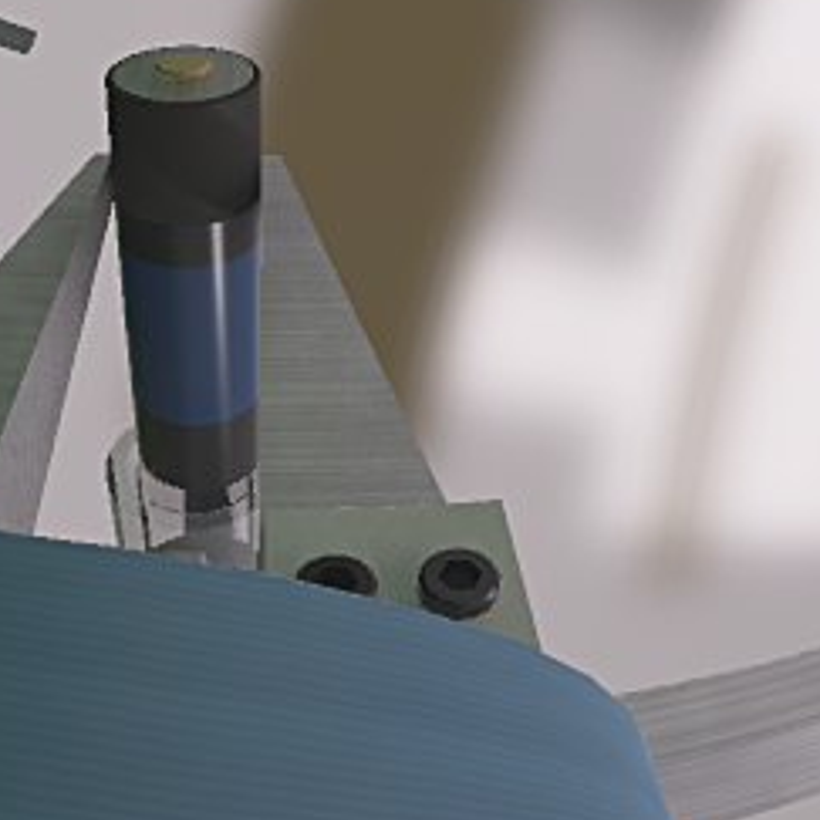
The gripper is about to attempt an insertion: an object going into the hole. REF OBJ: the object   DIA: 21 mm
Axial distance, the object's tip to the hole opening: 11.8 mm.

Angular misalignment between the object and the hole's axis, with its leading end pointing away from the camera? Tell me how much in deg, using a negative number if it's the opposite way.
0
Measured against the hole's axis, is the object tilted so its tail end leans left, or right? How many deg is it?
0°
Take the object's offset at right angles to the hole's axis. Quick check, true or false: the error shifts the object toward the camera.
True
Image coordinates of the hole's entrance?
[194, 464]
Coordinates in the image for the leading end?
[200, 448]
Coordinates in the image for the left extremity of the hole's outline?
[135, 466]
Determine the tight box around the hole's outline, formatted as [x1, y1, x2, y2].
[135, 425, 253, 507]
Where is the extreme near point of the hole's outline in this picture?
[196, 507]
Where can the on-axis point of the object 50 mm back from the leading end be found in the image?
[188, 201]
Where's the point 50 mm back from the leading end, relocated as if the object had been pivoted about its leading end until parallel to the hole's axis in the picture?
[188, 201]
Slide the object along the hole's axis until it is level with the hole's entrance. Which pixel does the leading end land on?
[203, 493]
